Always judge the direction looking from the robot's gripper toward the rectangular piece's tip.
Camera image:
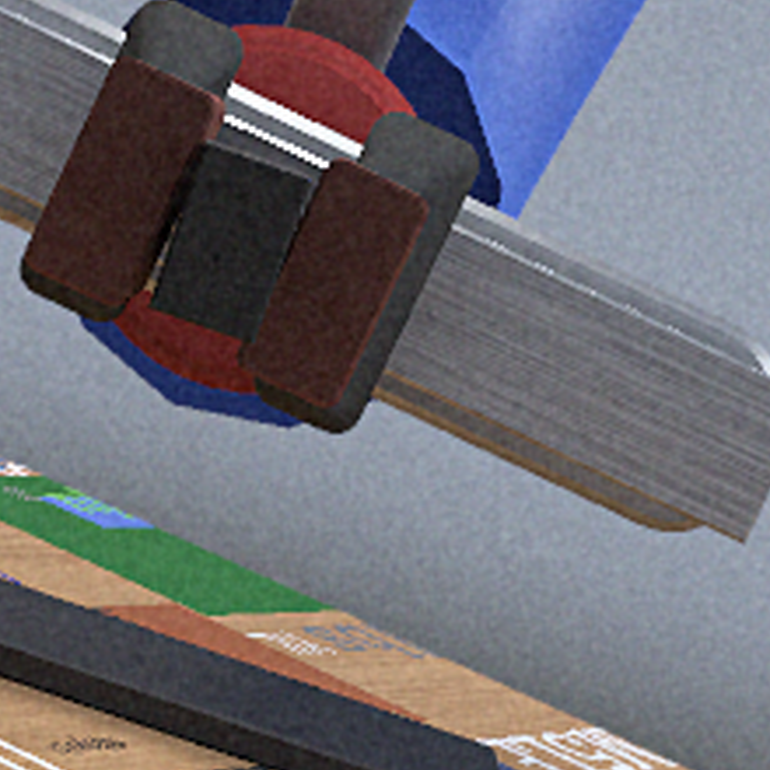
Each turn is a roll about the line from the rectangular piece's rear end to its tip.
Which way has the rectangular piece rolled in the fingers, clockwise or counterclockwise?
Clockwise

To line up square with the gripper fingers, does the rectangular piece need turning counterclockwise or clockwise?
Counterclockwise
